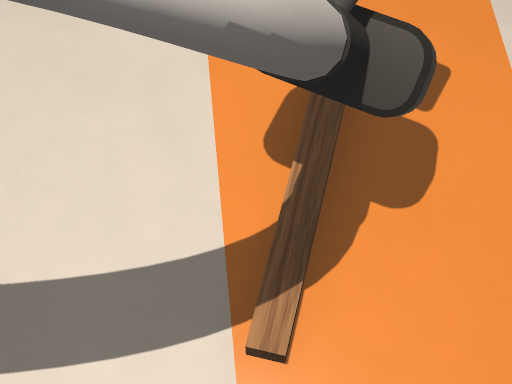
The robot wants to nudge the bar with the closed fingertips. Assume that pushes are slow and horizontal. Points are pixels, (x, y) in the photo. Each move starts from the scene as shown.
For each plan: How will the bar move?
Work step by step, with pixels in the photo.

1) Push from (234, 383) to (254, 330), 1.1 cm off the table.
Center of mass: (303, 199)
The line of the push goes through the center of mass.
That leaves almost no lever to turn it.
Answer: It slides along with almost no turn.

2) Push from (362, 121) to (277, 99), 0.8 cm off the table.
Center of mass: (303, 199)
Looking along the push, its line passes 8.2 cm right of the center of mass.
Pushing on the right turns it counterclockwise.
Answer: It slides, and turns counterclockwise by about 25° (seen from above).

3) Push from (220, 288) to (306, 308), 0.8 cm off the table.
Center of mass: (303, 199)
Looking along the push, its line passes 8.3 cm right of the center of mass.
Pushing on the right turns it counterclockwise.
Answer: It slides, and turns counterclockwise by about 15° (seen from above).

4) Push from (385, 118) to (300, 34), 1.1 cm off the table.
Center of mass: (303, 199)
Looking along the push, its line passes 9.6 cm right of the center of mass.
Pushing on the right turns it counterclockwise.
Answer: It slides, and turns counterclockwise by about 15° (seen from above).

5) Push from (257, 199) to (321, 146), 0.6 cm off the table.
Center of mass: (303, 199)
Looking along the push, its line passes 2.5 cm left of the center of mass.
Pushing on the left turns it clockwise.
Answer: It slides, and turns clockwise by about 5° (seen from above).
